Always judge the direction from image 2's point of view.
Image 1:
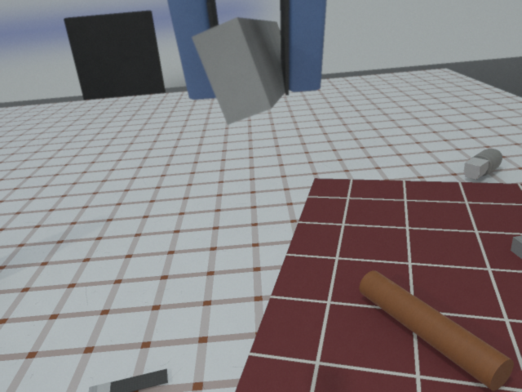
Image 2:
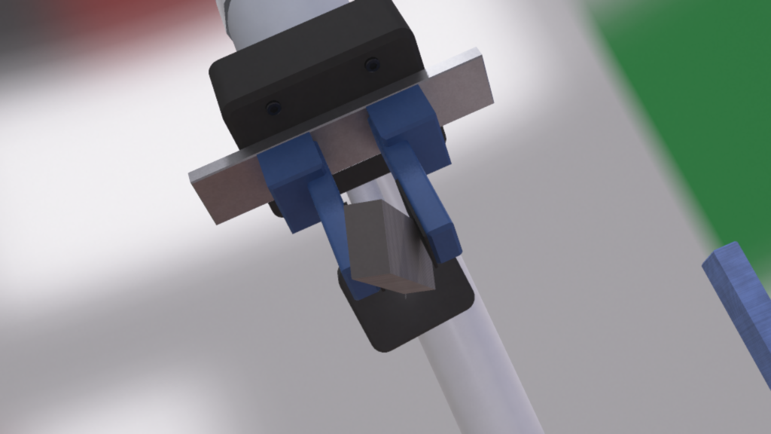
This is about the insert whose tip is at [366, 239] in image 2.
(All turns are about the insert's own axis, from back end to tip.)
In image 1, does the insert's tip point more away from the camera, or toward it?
Away
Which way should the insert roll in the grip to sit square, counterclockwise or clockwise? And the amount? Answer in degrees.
Counterclockwise, 17°
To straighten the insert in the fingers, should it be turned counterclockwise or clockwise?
Counterclockwise
